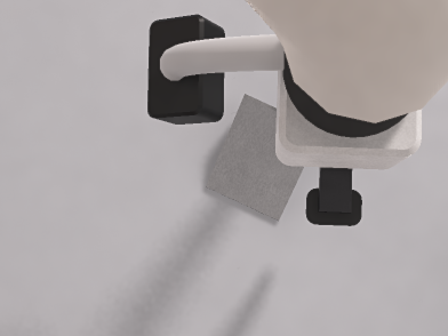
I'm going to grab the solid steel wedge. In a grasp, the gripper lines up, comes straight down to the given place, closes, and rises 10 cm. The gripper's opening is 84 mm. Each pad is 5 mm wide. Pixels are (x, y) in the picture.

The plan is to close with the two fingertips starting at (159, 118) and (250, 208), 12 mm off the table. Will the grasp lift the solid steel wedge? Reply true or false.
false
